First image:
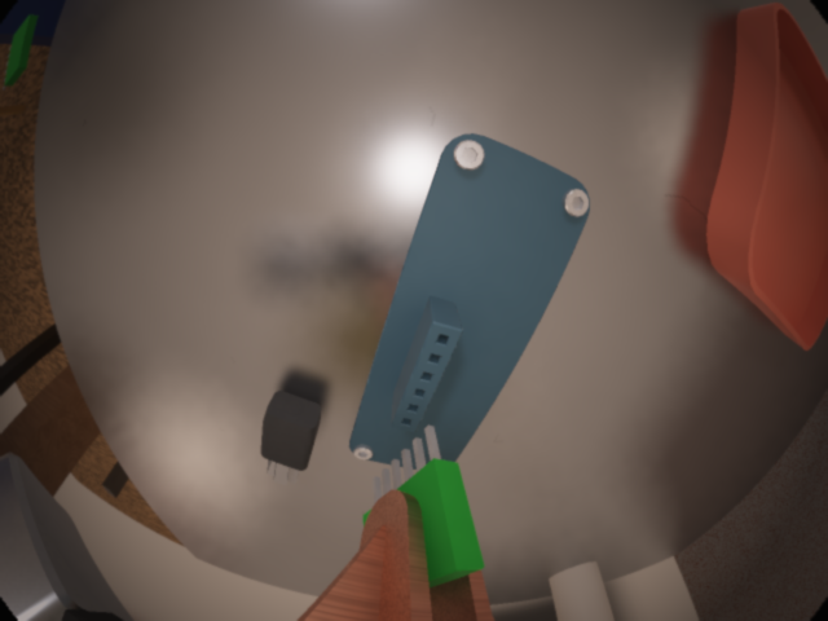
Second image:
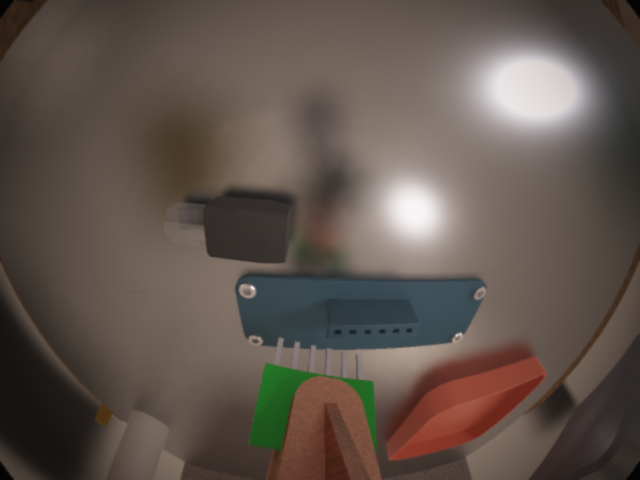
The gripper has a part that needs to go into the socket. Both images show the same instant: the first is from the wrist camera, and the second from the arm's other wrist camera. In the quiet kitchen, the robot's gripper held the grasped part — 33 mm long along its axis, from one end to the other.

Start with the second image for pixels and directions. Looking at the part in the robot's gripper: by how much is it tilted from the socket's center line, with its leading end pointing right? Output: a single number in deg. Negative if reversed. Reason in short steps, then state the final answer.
Leading end at (321, 348)
10 mm back along its center line: (319, 376)
If it were straight, that would be at (321, 374)
The difference has a component of 2.9 px left
At about 3.5 px/mm, that's 2.9 / 3.5 = 0.8 mm
Its back end leans asin(0.8 / 10) = 5° that way, so its leading end points right
Answer: 5
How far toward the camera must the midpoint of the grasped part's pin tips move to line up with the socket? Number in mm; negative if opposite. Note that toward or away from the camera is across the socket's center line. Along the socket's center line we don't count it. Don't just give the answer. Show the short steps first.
The second image: leading end at (321, 348), socket at (374, 332)
The first image: leading end at (400, 456), socket at (423, 385)
Let g be the gap along the axis, d the offset away from the second image's camera, and s the offset to the right in the second image
s ≈ -17.8 mm
In the second image it looks 1.2 mm out along the axis: 0.76 g + 0.64 d + 0.09 s = 1.2
In the first image it looks -6.3 mm across the axis (right is positive): 0.99 d + 0.15 s = -6.3
Solving: g = 6.8 mm, d = -3.7 mm
Answer: -3.7
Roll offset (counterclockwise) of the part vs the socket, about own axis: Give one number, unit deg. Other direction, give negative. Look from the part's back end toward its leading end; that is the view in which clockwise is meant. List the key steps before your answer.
Across its leading end, its midline runs from (278, 338) to (360, 355)
Matched to the socket, that would run from (278, 343) to (363, 350)
So it's rolled about 14° clockwise
Answer: -14
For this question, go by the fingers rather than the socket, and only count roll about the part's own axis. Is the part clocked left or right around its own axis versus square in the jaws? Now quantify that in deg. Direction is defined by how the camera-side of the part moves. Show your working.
Across its leading end, its midline runs from (278, 338) to (360, 355)
Square in the fingers, that would run from (278, 337) to (360, 355)
So it's rolled about 2° left
Answer: Left, 2 degrees
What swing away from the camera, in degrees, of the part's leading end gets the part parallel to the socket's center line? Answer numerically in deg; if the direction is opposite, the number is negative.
8
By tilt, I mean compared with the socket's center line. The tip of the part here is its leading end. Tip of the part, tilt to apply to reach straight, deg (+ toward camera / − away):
-8°
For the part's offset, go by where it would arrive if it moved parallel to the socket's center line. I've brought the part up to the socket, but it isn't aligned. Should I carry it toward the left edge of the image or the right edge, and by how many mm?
The right edge, 17.8 mm
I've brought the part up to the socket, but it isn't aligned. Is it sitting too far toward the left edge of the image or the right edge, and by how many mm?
The left edge, 17.8 mm
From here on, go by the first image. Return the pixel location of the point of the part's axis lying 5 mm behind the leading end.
(402, 473)
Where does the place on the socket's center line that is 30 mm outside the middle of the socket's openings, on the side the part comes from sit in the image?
(427, 503)
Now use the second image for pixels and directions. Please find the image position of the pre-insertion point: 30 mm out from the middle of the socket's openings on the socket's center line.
(392, 412)
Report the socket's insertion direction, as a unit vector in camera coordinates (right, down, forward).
[0.00, -0.44, 0.90]
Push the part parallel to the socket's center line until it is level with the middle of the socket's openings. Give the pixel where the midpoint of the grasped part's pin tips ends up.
(320, 332)
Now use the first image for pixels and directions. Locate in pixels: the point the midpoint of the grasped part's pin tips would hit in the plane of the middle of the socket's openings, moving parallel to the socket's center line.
(401, 435)
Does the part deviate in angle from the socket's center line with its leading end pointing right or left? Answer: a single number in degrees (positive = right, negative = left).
-7
